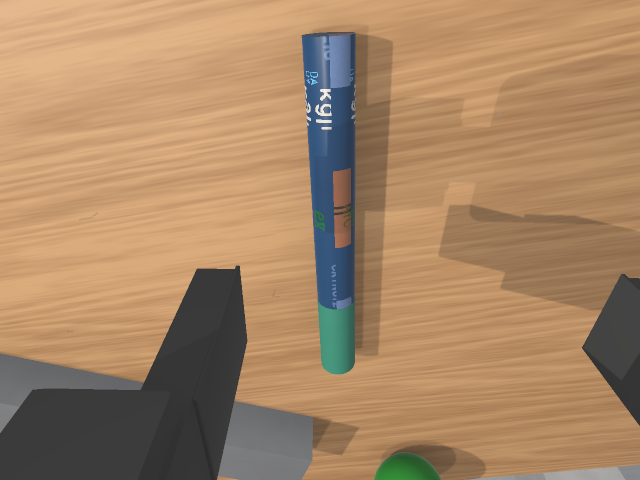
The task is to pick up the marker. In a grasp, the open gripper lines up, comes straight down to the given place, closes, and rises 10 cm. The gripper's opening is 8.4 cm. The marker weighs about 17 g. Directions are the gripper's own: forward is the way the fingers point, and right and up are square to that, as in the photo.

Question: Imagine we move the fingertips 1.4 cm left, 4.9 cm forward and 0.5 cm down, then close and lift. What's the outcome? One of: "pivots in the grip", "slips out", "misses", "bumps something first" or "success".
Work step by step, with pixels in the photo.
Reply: Open fingertips: [229, 220] and [471, 226]
Their height above the table: 1.9 cm
Way in: clear.
Between the pads: nothing. They close 0.3 cm short of it.
Answer: misses

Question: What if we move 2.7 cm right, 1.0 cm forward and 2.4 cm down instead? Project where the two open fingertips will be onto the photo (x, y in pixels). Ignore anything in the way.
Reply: [348, 345] and [637, 351]

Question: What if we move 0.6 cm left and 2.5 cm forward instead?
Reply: [236, 246] and [525, 253]
